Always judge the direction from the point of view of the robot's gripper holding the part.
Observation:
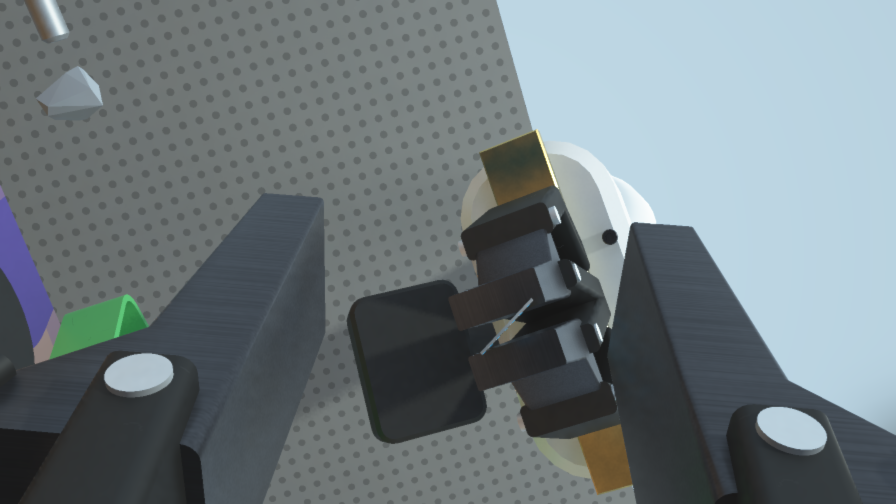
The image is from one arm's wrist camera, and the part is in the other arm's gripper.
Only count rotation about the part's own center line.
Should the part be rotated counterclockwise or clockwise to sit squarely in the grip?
Counterclockwise
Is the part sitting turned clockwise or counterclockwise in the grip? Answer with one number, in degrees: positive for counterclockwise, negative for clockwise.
-28
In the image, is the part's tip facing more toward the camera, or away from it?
Toward
